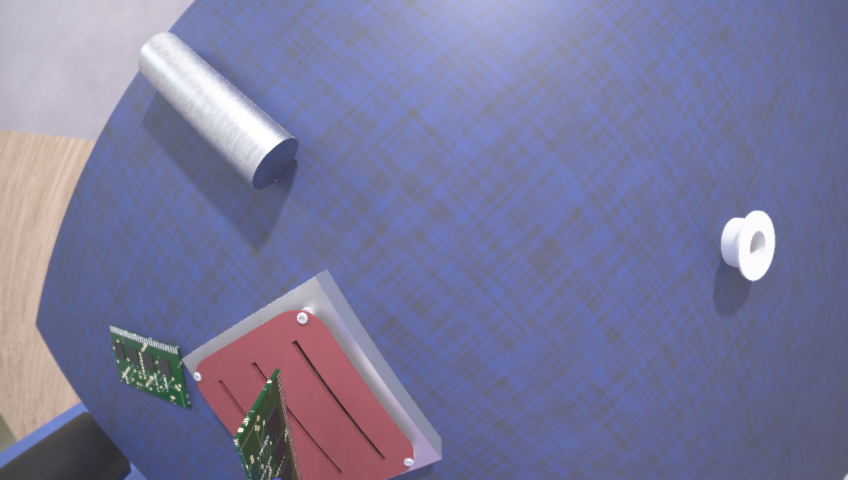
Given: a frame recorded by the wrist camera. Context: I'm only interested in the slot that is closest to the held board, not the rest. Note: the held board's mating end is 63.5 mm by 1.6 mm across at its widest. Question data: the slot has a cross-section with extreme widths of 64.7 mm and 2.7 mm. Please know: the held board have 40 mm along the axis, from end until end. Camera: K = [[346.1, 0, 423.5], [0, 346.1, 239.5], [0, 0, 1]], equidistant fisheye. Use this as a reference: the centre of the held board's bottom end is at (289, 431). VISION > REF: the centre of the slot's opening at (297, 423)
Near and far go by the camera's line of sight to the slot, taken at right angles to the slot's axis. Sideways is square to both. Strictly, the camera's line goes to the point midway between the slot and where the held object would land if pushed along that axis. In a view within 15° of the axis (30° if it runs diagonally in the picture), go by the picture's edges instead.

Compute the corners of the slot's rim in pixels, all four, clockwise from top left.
(250, 364), (255, 362), (343, 473), (338, 474)
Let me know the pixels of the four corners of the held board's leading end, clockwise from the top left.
(276, 370), (280, 370), (301, 477), (298, 476)
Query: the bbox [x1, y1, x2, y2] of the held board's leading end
[276, 370, 301, 477]
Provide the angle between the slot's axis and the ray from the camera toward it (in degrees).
43°
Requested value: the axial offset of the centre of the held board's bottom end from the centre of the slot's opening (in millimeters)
7 mm
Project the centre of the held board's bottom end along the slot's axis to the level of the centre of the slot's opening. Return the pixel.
(295, 421)
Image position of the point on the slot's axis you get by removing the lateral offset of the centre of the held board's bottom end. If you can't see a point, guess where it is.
(291, 433)
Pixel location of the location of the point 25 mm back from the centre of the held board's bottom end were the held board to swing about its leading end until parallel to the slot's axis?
(265, 469)
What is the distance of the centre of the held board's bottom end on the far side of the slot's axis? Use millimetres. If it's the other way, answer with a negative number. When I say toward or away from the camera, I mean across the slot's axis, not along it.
0
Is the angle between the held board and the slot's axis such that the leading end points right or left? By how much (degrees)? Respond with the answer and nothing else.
left, 6°
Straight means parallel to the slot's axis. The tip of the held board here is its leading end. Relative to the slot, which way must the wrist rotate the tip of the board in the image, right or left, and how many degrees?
Right, 6 degrees
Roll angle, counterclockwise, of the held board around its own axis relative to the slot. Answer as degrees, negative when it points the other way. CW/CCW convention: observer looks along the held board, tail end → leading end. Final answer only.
-33
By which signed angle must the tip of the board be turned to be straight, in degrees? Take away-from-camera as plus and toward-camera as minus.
+3°
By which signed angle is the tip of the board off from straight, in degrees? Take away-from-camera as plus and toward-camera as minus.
-3°
